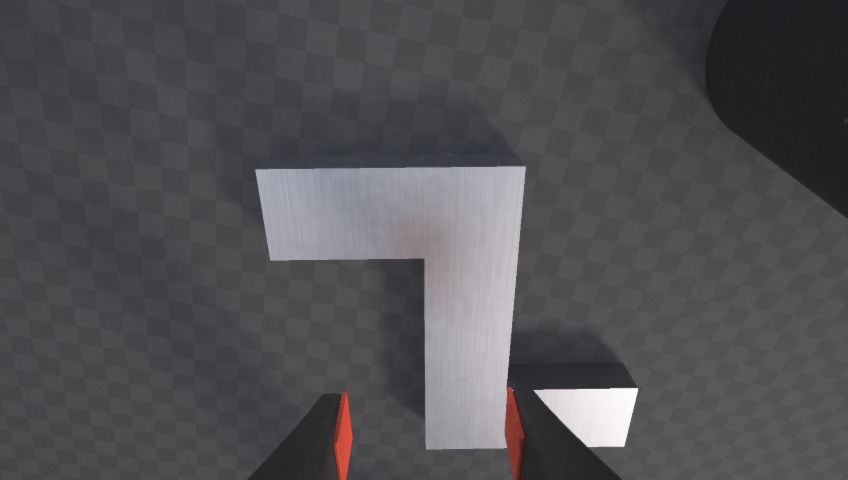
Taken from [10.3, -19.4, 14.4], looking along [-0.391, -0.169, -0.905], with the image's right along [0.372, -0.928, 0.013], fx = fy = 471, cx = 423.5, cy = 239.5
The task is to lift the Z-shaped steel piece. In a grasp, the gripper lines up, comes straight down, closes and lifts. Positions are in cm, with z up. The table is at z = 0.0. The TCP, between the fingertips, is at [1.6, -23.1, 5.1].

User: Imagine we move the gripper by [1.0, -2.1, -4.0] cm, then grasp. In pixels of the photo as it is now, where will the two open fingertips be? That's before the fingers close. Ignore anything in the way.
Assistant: [433, 320] and [554, 316]

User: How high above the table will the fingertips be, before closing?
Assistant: 1.1 cm

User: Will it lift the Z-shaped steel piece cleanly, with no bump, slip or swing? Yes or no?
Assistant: No

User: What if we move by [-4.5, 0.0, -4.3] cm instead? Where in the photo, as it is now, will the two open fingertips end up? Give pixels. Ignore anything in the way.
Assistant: [327, 412] and [434, 409]

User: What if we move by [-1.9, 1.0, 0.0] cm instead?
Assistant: [294, 452] and [443, 448]
